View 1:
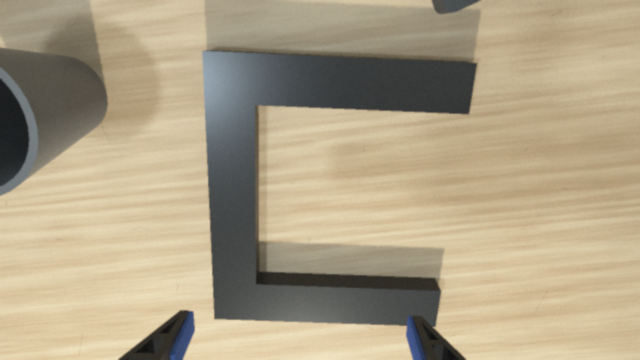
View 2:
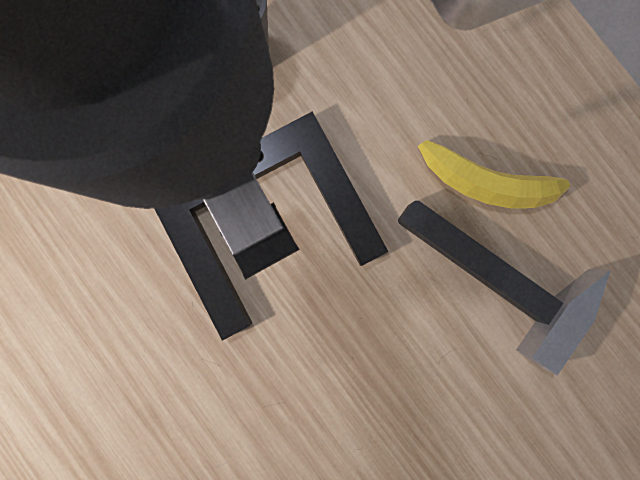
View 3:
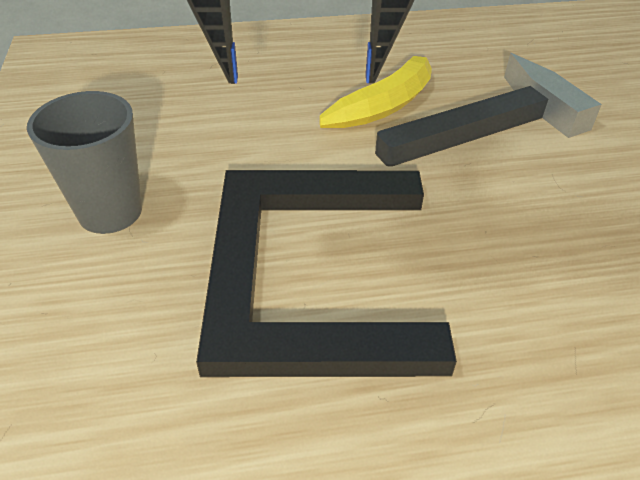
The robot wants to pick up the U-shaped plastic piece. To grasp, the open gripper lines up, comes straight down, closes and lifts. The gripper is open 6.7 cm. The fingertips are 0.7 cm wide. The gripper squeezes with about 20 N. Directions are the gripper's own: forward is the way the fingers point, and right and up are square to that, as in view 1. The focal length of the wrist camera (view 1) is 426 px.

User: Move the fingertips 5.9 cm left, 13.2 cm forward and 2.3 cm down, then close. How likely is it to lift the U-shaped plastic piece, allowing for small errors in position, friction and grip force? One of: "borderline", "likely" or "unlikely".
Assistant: likely

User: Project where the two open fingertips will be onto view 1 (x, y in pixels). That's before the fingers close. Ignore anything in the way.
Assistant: [160, 214] and [268, 216]

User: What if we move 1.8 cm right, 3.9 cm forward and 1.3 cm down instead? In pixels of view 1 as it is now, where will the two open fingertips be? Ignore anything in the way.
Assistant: [265, 288] and [428, 292]

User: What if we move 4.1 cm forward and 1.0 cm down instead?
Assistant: [223, 277] and [385, 281]
